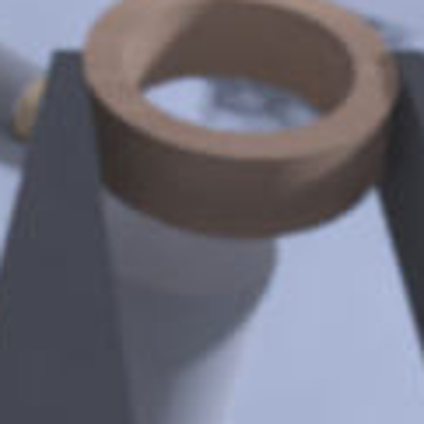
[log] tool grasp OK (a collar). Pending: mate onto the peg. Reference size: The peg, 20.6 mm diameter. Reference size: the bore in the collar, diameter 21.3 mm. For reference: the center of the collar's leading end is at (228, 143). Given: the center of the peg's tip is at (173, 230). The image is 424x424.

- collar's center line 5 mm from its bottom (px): (233, 100)
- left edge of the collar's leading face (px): (80, 117)
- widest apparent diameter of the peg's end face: 215 px
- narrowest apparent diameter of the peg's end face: 115 px
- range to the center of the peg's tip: 19.0 cm
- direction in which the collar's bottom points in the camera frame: [0.00, 0.79, 0.62]
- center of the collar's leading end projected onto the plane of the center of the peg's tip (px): (205, 225)
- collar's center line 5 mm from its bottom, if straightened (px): (240, 98)
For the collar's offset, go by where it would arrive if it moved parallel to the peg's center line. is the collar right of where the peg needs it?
yes
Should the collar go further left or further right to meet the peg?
left
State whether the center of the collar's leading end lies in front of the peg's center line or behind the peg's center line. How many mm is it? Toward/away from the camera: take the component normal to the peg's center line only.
2.4 mm behind
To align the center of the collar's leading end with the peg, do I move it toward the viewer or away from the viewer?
toward
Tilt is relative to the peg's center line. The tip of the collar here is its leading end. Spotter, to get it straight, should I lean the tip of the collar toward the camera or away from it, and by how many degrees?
Toward the camera, 7.6°
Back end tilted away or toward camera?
toward
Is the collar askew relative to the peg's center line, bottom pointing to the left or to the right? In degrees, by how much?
6.4 degrees right
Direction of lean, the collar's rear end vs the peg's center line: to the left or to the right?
left
